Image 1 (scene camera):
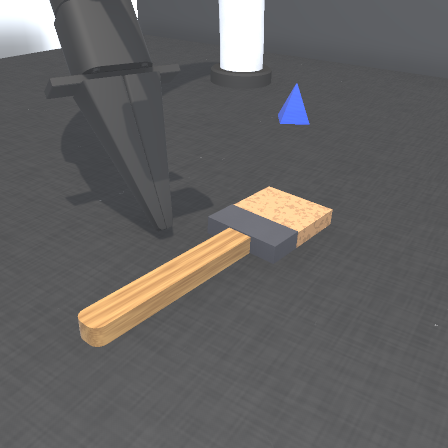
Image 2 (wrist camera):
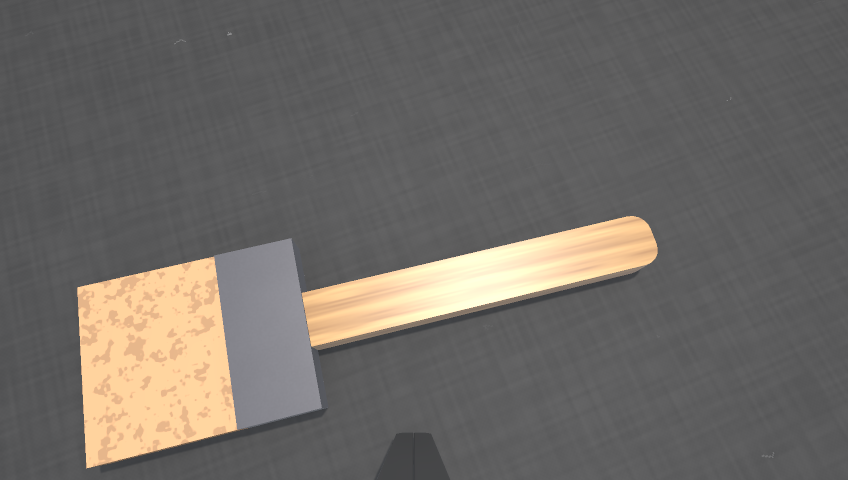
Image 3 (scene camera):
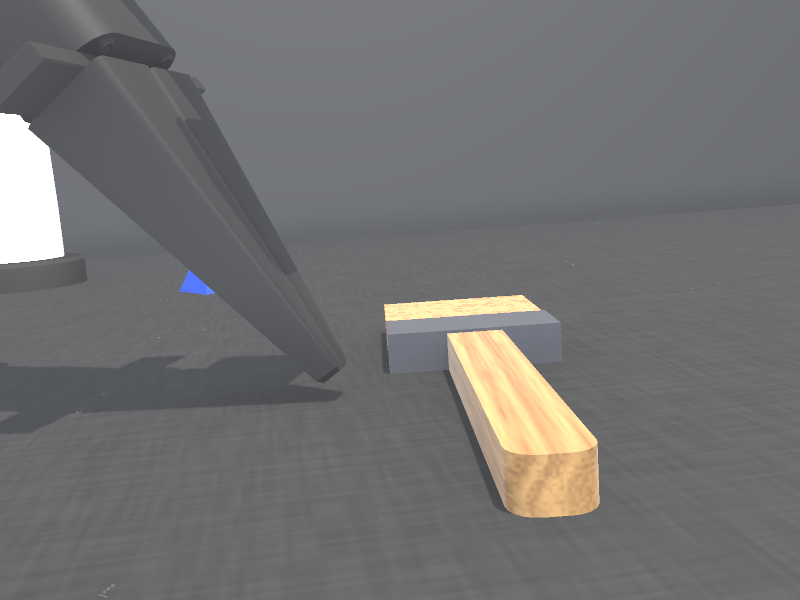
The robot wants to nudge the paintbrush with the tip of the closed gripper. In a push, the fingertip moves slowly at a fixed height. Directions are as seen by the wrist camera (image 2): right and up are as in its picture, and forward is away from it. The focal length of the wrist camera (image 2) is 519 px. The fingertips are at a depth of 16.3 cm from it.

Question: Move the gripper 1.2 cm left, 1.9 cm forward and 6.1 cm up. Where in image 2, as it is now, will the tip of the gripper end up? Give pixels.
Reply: (379, 246)

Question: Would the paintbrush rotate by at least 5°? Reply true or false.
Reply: true
